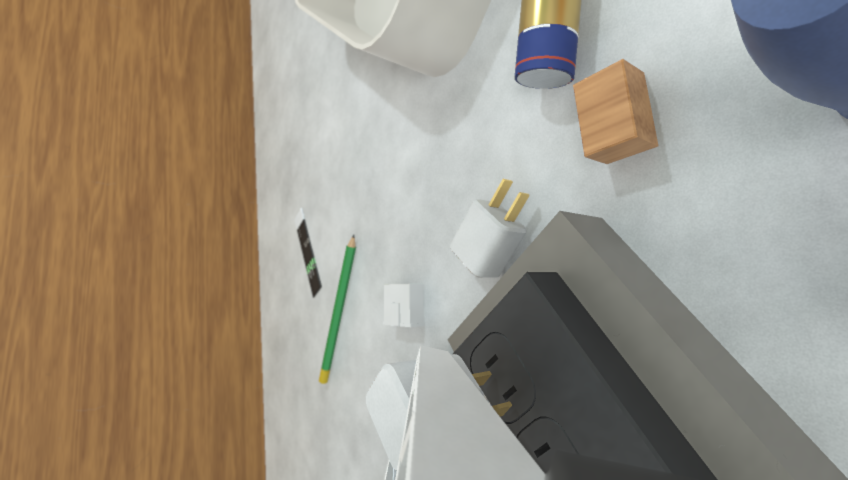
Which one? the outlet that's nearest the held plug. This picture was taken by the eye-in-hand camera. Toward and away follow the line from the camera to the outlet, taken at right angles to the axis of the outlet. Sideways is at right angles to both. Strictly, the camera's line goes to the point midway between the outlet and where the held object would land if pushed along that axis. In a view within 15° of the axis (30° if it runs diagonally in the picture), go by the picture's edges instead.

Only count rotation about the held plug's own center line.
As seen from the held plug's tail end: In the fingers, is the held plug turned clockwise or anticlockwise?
clockwise
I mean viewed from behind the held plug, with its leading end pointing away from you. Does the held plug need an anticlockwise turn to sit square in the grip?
yes
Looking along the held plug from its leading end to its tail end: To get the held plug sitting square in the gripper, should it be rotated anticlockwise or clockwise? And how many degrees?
20° clockwise
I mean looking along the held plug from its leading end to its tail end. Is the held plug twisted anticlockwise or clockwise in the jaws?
anticlockwise
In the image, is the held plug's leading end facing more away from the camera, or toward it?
away
